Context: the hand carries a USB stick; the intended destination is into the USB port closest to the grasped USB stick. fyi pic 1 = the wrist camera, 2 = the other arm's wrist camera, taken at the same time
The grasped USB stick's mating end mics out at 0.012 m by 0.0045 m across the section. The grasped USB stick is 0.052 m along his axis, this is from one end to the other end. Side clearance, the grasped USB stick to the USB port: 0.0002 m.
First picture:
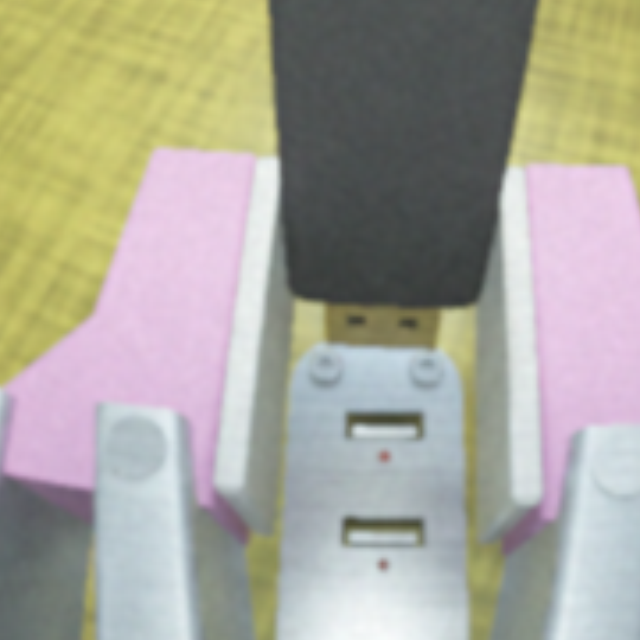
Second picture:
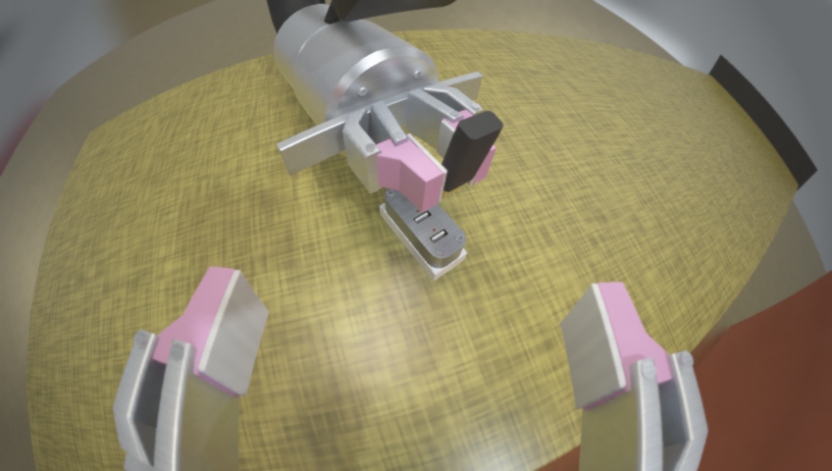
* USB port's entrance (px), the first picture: (384, 425)
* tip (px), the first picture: (381, 333)
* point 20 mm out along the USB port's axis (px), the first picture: (386, 385)
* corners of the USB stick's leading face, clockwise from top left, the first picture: (327, 313), (436, 318), (436, 352), (324, 347)
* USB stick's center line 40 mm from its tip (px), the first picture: (399, 40)
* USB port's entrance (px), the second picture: (439, 235)
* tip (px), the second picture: (448, 190)
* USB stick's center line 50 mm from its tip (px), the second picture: (480, 127)
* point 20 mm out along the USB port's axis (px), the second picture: (443, 218)
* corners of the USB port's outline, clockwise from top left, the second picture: (429, 237), (444, 228), (448, 233), (433, 243)
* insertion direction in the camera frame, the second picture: [-0.06, 0.50, 0.87]
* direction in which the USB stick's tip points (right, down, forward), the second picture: [-0.15, 0.35, 0.92]
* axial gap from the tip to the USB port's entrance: 43.8 mm
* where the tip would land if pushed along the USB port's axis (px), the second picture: (438, 233)
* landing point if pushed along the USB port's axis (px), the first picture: (378, 436)
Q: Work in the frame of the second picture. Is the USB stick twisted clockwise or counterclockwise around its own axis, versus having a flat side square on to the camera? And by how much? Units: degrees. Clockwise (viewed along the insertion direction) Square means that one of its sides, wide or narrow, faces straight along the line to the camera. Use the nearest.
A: clockwise, 30°
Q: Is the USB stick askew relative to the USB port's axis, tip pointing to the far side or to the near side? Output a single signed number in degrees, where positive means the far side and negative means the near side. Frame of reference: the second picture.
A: 7
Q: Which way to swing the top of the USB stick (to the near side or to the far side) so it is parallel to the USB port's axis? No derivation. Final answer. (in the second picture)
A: far side
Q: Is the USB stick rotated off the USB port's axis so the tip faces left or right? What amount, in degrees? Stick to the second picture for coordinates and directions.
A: left, 7°
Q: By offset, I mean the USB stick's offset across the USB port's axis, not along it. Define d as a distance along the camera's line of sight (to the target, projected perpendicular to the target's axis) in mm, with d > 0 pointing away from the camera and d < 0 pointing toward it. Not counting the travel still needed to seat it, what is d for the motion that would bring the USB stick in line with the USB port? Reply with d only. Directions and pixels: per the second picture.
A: -2.0
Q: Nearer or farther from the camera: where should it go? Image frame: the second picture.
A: nearer
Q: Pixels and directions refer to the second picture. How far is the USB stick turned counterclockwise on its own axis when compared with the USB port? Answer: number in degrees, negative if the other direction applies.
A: -1
